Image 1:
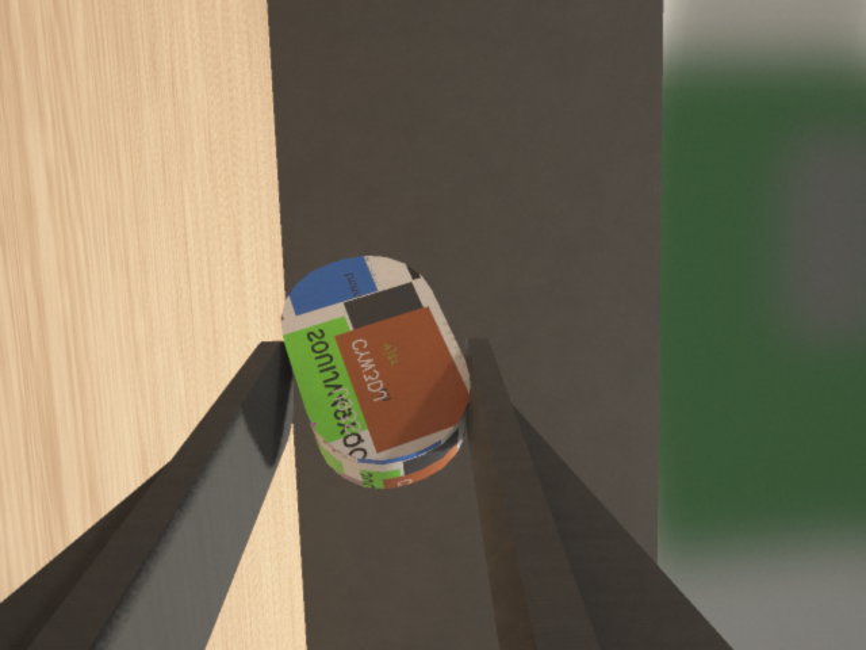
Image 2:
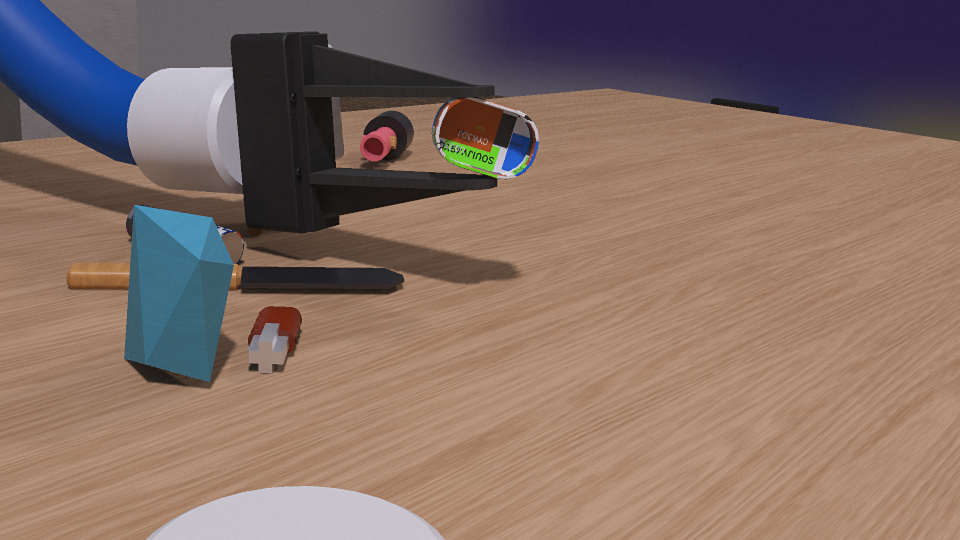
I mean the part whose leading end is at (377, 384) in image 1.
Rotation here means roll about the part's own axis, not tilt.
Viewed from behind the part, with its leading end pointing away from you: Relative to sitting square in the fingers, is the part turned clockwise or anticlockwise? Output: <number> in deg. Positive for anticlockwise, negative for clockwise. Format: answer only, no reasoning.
20

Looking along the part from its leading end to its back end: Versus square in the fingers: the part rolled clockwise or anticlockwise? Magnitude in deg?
20° clockwise

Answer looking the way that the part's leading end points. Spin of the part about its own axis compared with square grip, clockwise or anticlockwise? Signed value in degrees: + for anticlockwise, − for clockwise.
20

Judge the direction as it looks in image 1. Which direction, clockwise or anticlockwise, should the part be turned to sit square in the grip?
clockwise
